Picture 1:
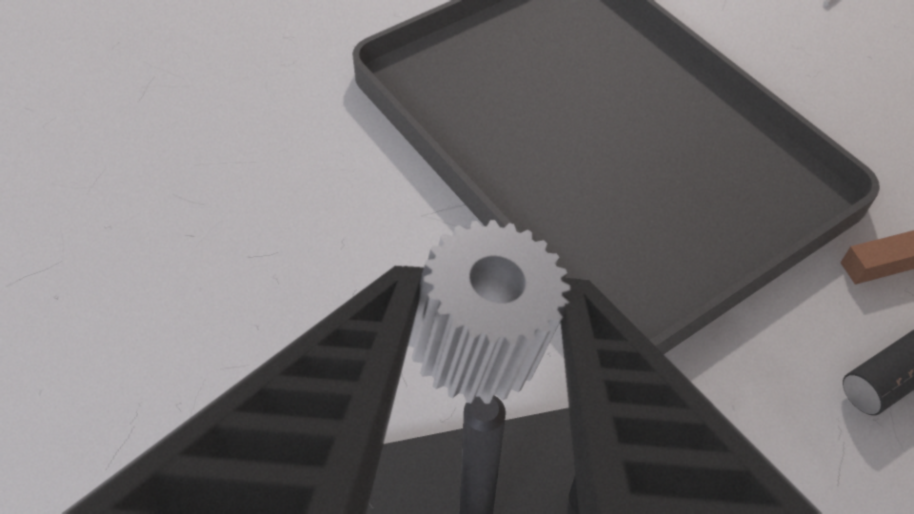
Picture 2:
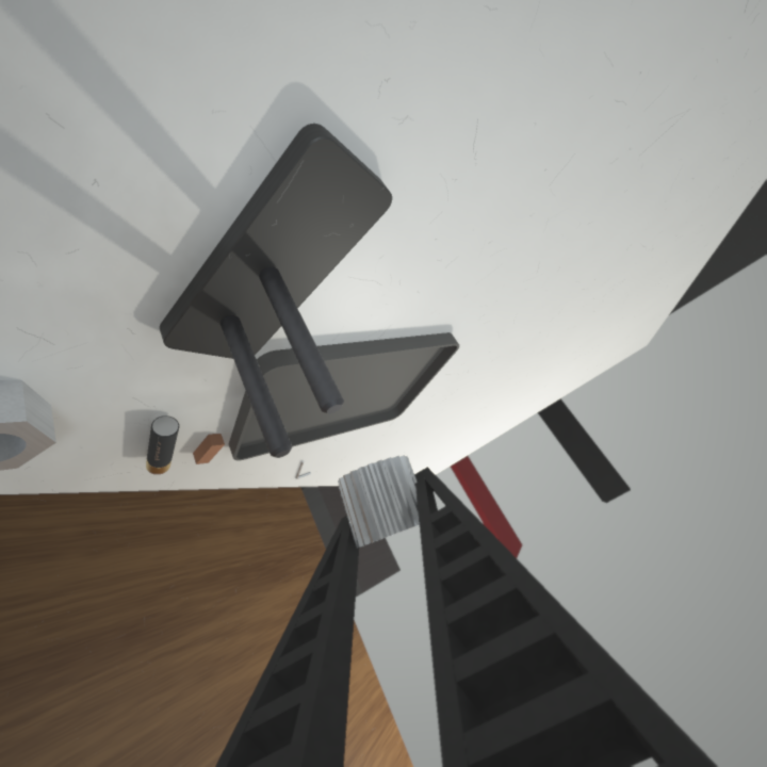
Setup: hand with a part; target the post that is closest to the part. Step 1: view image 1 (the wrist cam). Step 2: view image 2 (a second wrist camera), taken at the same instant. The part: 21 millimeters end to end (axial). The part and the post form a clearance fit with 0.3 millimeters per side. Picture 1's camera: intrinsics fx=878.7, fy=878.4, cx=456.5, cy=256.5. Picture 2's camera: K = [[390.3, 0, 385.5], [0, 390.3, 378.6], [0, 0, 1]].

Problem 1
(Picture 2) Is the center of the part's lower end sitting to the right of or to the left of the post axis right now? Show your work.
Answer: Leading end at (373, 469), post at (334, 409)
Gap along the axis ≈ 25.1 mm
Pushed straight on, it lands at (341, 405)
Its miss has a component of 8.3 px right
Scale that way ≈ 2.89 px/mm
Offset = 8.3 / 2.89 = 2.9 mm
Final answer: Right

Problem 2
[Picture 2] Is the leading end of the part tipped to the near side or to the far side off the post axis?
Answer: Near side
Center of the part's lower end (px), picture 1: (474, 342)
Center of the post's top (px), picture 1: (484, 408)
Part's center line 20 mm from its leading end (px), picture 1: (496, 281)
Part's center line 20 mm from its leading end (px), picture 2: (393, 531)
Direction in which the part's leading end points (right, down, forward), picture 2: [-0.33, -0.88, 0.36]
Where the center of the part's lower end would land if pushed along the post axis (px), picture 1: (471, 405)

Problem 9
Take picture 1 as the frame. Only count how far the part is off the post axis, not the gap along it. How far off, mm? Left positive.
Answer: 2.8 mm
